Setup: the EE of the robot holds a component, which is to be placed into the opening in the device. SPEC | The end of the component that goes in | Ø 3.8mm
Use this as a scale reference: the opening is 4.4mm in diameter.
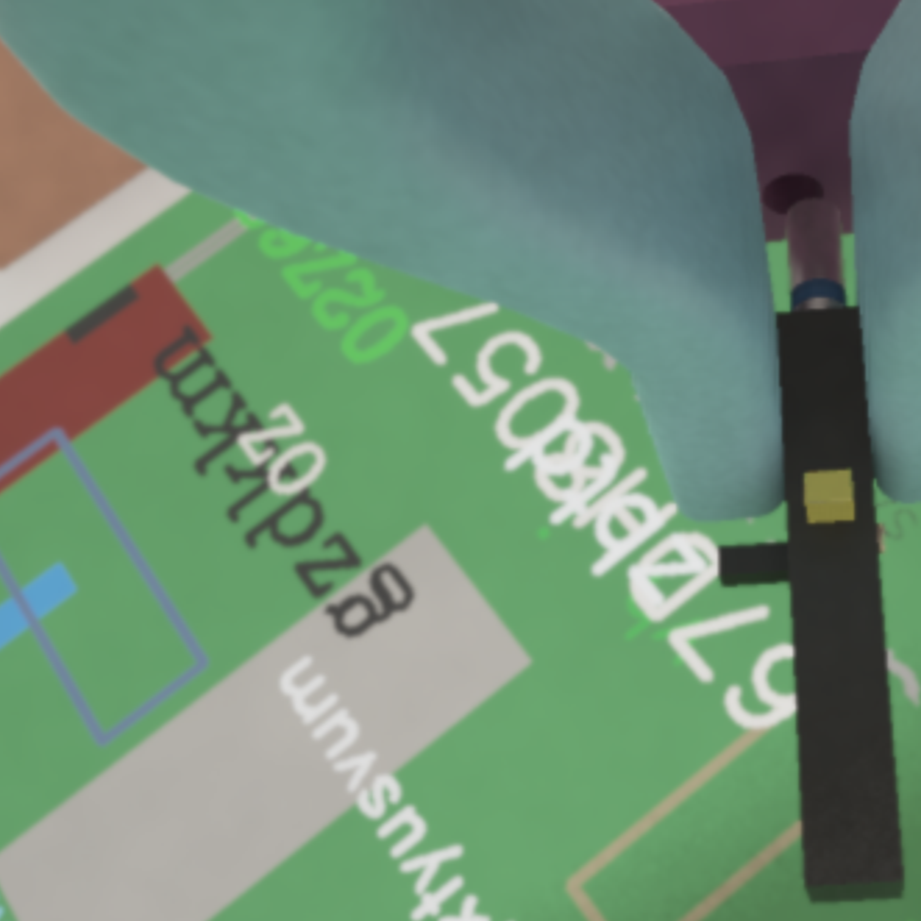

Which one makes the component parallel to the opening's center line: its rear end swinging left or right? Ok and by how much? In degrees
1° right

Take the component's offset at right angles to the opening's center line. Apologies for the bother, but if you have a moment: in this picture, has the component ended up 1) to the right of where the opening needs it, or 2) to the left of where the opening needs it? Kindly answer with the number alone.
1

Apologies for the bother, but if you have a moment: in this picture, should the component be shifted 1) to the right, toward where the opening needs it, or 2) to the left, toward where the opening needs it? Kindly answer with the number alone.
2

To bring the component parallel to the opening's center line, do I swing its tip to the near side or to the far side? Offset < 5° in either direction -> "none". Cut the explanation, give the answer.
none

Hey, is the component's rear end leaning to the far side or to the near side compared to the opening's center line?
Near side
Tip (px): x=812, y=216
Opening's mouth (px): x=792, y=194
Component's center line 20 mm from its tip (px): x=829, y=472
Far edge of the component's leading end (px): x=814, y=234
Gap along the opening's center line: 2.1 mm
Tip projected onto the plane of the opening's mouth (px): x=810, y=191
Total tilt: 2°
